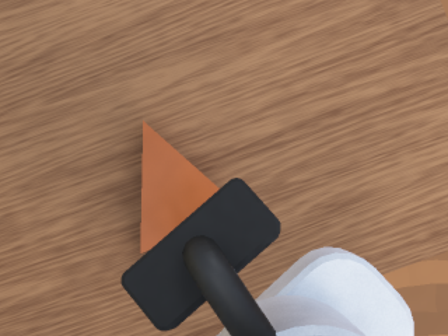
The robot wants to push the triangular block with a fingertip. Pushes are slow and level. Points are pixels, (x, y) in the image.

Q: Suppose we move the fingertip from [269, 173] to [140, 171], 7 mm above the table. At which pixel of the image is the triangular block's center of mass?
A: [175, 193]

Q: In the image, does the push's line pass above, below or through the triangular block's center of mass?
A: Above it

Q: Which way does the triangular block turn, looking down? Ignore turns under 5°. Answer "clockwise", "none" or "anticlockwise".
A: anticlockwise
